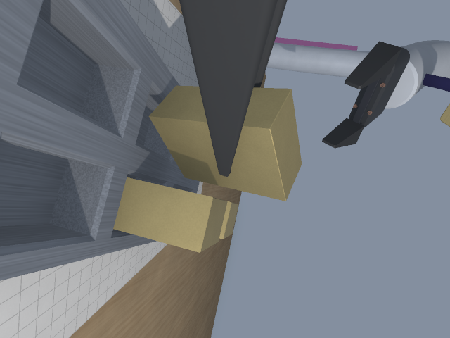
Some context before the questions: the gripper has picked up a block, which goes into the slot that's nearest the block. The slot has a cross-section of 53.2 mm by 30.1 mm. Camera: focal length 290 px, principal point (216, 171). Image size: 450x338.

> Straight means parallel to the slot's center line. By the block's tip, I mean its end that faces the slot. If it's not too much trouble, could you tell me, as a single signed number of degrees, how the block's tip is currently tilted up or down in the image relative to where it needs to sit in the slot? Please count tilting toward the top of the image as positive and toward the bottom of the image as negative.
-2.4°

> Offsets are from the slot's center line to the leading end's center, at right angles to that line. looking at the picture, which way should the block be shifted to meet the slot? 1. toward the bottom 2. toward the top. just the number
2

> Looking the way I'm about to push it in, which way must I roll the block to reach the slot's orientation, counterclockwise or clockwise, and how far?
Counterclockwise, 29.5°.

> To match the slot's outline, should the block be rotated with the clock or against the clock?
against

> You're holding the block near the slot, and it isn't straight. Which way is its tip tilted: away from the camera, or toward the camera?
away

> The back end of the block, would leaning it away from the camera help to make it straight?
Yes
